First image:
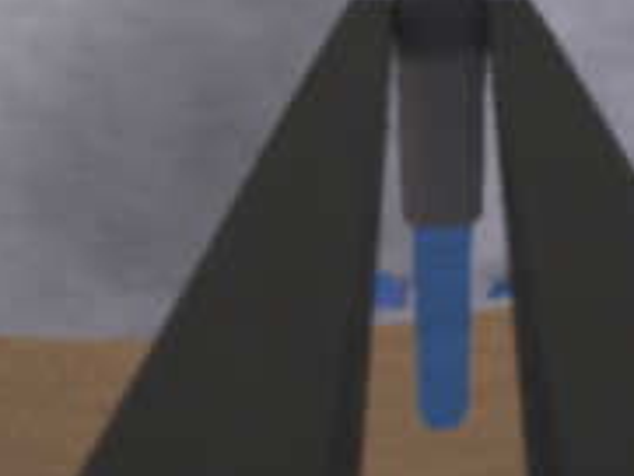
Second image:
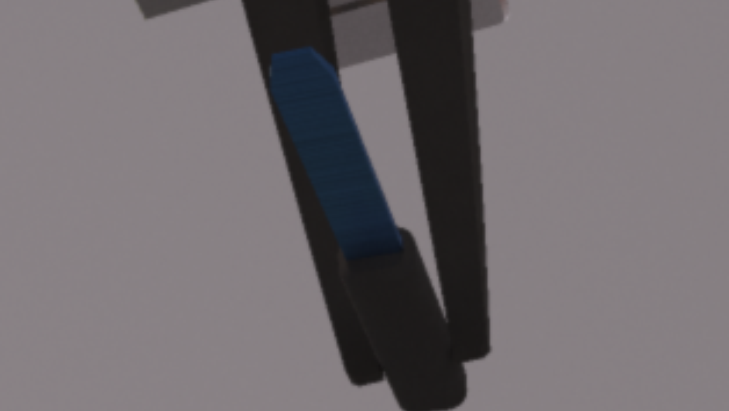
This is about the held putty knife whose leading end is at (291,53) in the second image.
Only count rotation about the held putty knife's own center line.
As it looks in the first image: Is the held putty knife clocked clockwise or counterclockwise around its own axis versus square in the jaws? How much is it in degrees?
counterclockwise, 6 degrees

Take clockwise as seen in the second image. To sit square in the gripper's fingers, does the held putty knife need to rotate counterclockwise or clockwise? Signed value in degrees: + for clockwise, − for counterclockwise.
-6
